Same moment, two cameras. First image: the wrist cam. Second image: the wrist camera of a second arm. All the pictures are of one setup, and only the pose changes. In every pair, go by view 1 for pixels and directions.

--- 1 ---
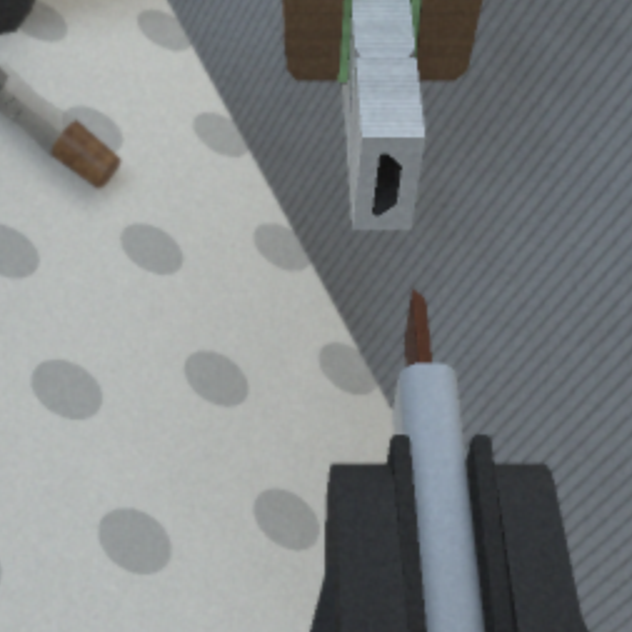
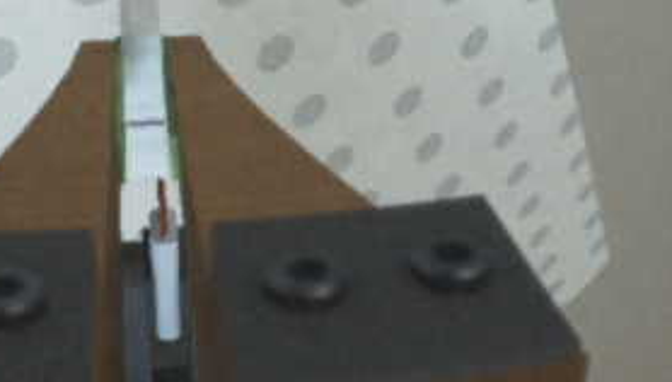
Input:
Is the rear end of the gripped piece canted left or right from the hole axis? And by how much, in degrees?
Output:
0 degrees
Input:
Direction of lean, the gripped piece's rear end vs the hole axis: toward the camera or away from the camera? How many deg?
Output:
0 degrees
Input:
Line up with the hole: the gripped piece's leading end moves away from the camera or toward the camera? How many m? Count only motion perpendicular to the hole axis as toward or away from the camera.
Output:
Toward, 0.0030 m
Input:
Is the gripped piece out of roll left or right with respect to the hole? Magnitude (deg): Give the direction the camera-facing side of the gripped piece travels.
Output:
0 degrees
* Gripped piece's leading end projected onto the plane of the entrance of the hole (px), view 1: [405, 211]

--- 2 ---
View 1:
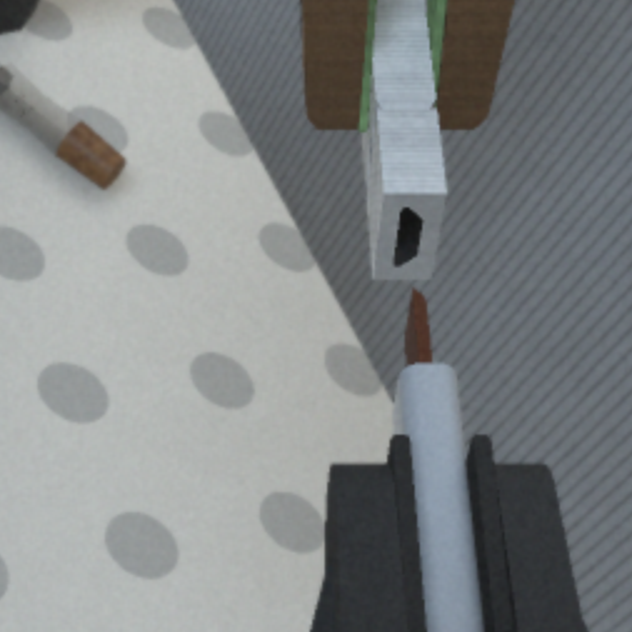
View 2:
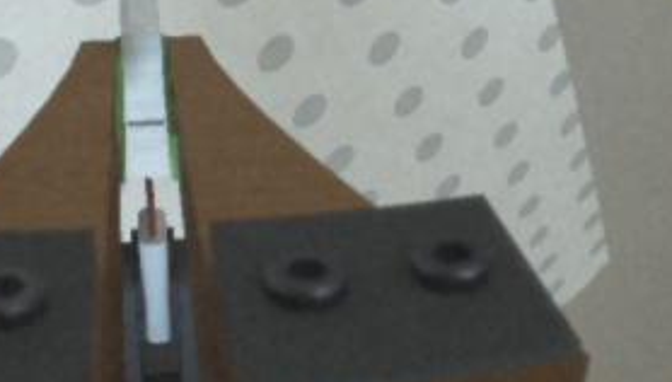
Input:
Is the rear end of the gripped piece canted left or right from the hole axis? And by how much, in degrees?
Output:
0 degrees
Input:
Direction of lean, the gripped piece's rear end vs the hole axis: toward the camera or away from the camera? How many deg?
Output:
0 degrees
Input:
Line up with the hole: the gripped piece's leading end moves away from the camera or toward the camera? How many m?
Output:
0.0000 m
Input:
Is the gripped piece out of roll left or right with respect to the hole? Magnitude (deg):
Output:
0 degrees
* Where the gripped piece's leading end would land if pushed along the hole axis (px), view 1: [408, 237]

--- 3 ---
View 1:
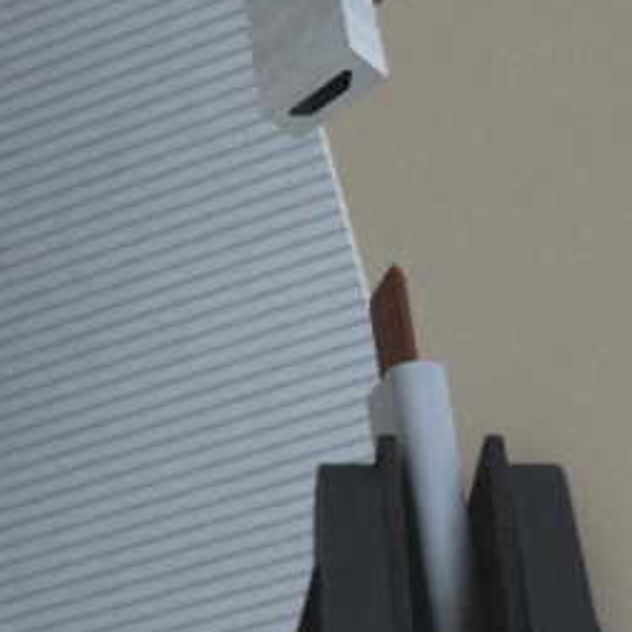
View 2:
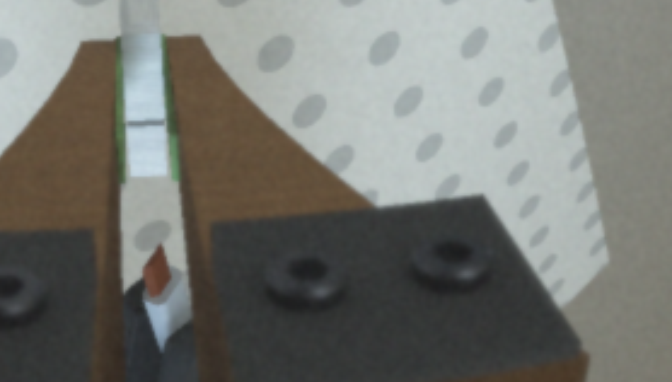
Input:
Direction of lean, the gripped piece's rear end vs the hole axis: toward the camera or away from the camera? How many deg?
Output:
Away, 9 degrees
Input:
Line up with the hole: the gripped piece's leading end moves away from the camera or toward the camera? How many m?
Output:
Away, 0.0014 m
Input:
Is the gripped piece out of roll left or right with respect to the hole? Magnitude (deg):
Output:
Left, 34 degrees
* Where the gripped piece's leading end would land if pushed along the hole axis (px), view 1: [350, 77]
